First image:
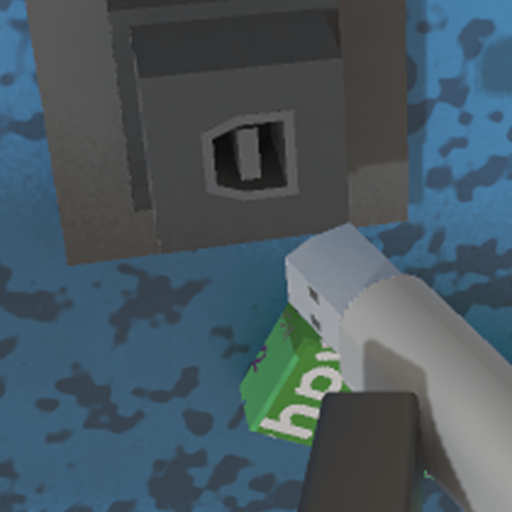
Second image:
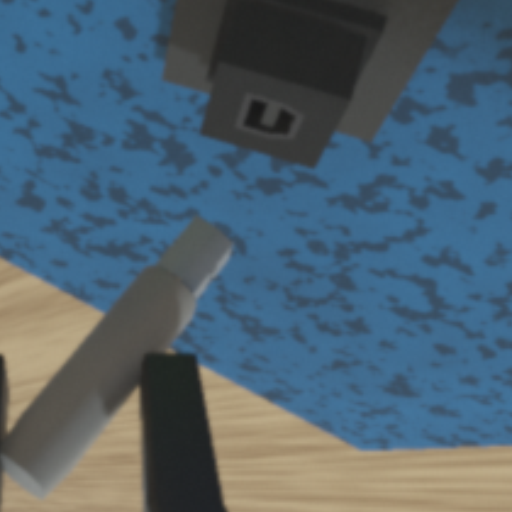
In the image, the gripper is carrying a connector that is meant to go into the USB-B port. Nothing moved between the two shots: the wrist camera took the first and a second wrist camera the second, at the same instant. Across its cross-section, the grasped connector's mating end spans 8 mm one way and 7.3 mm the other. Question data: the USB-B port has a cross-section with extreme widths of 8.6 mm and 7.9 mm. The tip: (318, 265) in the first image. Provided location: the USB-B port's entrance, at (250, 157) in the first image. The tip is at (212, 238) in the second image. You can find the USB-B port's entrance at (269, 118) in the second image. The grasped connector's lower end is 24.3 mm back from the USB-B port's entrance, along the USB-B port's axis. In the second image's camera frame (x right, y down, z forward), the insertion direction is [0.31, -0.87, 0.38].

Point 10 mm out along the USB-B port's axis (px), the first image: (263, 204)
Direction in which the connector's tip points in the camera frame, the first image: [-0.60, -0.51, 0.61]
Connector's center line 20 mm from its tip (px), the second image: (139, 328)
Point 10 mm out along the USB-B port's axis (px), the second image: (255, 167)
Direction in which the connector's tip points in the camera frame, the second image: [0.60, -0.70, 0.38]
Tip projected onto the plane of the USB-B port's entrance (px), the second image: (249, 116)
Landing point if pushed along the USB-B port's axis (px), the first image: (279, 146)

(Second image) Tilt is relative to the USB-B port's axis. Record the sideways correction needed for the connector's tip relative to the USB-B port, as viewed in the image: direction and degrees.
Left, 19°

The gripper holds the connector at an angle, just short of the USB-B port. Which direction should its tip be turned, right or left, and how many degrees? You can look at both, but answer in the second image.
Left, 19 degrees

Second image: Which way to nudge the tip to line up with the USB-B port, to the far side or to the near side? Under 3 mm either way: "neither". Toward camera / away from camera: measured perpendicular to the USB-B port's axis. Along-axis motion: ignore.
neither

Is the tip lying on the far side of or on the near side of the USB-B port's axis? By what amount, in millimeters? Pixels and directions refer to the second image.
1 mm to the far side

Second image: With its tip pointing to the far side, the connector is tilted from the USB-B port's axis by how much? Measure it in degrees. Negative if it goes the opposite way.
+4

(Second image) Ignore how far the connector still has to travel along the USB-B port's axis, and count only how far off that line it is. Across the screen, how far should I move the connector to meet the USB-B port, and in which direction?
3 mm to the right

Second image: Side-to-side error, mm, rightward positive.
-3 mm
